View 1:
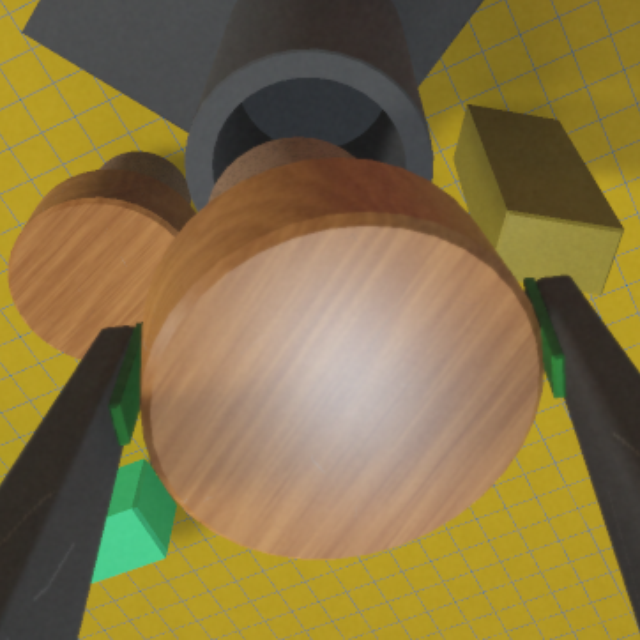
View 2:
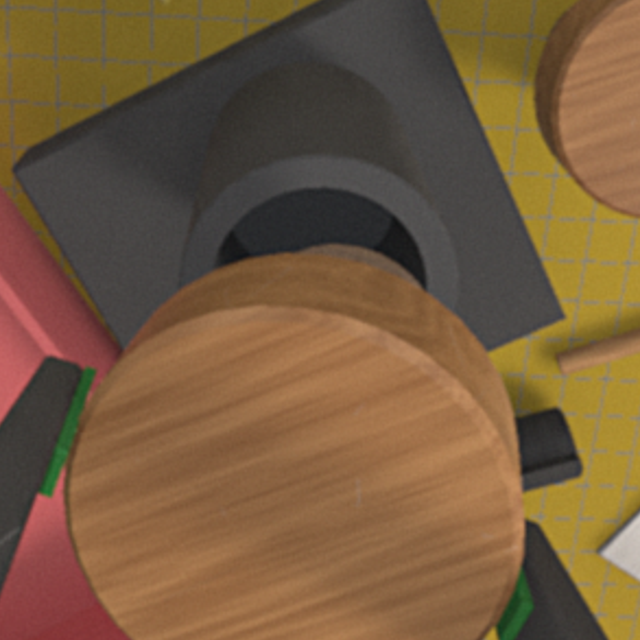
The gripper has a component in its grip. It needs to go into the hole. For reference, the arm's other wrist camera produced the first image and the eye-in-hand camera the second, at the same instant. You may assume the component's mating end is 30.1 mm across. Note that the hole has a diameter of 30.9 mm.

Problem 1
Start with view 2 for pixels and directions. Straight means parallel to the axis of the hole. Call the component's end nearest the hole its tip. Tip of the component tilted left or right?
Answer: Right
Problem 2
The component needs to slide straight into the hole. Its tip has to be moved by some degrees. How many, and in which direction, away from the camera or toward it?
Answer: 4 degrees, toward the camera.
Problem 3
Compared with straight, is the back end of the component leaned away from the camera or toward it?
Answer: Toward the camera
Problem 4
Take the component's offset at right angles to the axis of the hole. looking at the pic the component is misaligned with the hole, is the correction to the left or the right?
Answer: to the left
